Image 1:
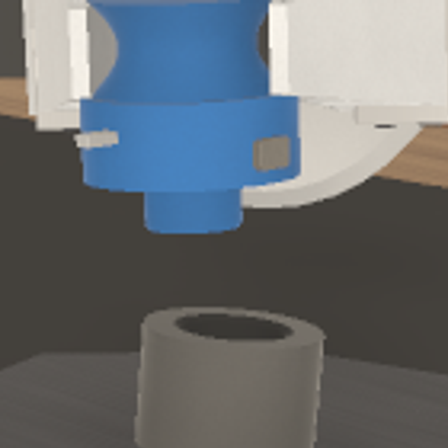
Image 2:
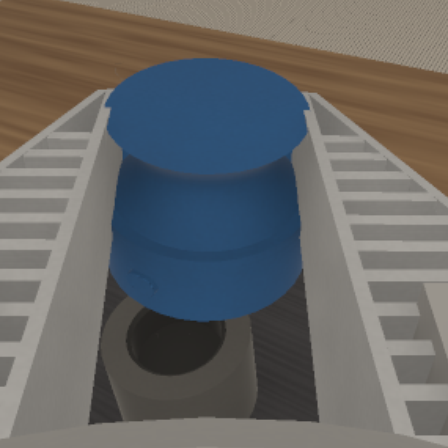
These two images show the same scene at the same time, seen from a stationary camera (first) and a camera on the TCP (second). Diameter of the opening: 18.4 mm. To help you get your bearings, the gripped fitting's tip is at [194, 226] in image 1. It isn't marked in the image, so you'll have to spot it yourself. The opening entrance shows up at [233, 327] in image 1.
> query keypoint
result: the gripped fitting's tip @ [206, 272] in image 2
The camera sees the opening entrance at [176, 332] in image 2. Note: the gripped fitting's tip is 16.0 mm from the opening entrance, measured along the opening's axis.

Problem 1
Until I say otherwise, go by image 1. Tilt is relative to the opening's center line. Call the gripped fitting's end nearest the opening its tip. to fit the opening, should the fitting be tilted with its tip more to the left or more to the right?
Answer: left
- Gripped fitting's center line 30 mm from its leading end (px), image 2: [207, 143]
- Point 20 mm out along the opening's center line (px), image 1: [243, 206]
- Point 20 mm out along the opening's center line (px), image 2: [161, 263]
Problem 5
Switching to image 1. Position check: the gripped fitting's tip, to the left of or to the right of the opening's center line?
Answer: Left
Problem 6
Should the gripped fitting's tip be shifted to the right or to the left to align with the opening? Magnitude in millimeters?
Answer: Right, 7.9 mm
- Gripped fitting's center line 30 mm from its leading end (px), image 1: [186, 38]
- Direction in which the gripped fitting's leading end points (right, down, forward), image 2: [-0.04, 0.78, 0.62]
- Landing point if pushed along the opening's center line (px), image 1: [186, 322]
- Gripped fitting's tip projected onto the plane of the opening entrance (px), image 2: [215, 326]
